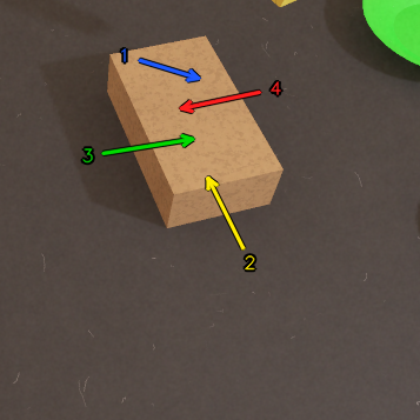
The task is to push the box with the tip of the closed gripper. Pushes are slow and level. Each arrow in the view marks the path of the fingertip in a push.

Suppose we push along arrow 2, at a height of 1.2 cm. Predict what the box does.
It slides along with almost no turn.
